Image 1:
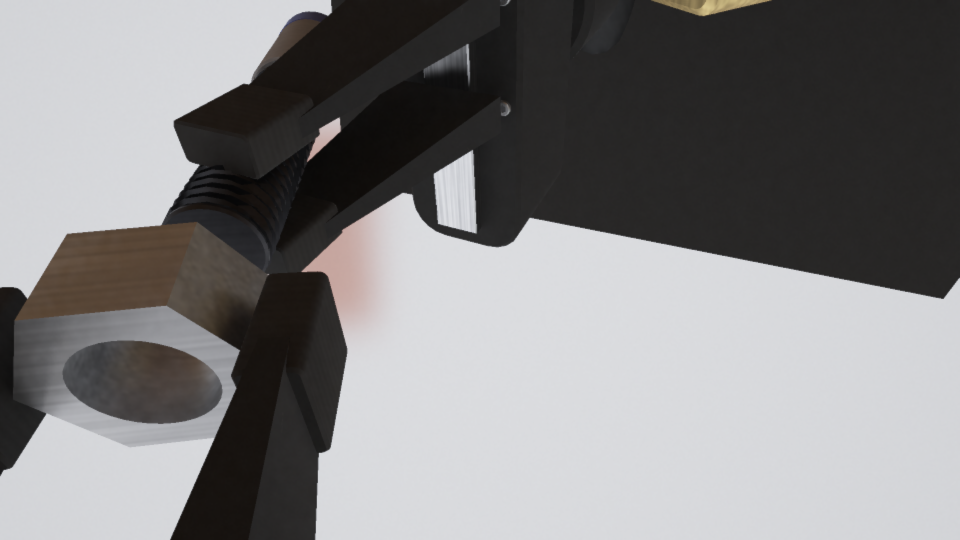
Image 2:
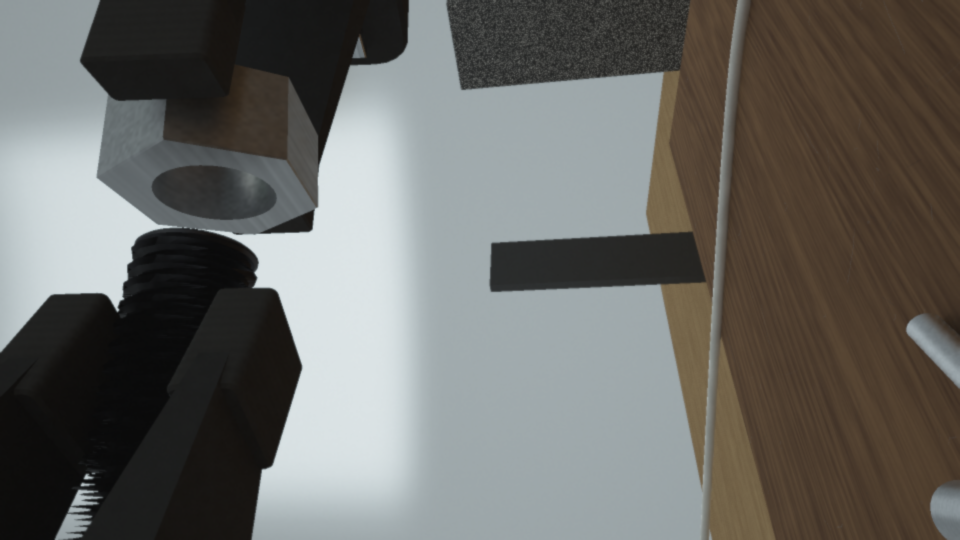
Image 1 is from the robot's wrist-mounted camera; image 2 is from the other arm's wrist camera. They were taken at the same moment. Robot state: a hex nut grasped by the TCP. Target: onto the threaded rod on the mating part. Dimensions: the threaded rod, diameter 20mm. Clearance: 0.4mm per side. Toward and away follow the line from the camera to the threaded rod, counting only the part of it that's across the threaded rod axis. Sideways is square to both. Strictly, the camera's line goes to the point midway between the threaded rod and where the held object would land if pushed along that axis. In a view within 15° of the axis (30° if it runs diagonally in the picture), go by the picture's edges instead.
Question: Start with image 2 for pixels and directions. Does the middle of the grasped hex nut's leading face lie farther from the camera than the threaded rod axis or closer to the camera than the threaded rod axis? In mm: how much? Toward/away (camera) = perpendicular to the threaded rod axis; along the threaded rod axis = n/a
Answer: 2.2 mm farther
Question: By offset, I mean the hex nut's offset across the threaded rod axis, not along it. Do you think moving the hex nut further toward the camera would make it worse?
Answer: No
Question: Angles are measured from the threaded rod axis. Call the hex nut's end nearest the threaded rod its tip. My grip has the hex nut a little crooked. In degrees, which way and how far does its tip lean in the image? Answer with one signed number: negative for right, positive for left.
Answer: -5.9°
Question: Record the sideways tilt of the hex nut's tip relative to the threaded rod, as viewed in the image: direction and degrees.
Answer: Right, 5.9°
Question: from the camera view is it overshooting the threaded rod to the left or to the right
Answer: to the right
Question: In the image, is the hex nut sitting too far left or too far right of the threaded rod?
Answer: Right
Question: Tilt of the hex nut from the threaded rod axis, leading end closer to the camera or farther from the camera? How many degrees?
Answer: 1.3° farther
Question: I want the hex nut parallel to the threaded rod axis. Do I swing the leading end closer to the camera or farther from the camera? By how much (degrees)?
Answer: 1.3° closer
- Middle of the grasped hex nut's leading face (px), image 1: [176, 299]
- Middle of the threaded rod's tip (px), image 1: [214, 250]
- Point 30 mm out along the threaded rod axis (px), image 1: [149, 379]
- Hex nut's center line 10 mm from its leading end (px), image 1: [159, 347]
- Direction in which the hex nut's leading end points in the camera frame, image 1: [-0.11, -0.70, 0.71]
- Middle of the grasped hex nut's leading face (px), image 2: [216, 195]
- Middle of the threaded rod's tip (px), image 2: [199, 252]
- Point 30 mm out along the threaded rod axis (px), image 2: [226, 111]
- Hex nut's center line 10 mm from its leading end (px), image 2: [219, 148]
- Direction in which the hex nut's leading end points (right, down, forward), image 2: [0.10, 0.93, -0.34]
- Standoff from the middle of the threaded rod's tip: 12.9 mm
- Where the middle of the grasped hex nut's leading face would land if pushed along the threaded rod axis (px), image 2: [204, 259]
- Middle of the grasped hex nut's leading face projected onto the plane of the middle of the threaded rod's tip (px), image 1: [201, 251]
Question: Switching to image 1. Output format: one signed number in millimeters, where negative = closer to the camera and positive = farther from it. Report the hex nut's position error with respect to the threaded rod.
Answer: 1.6
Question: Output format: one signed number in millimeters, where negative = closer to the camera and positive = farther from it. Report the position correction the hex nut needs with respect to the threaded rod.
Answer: -1.6
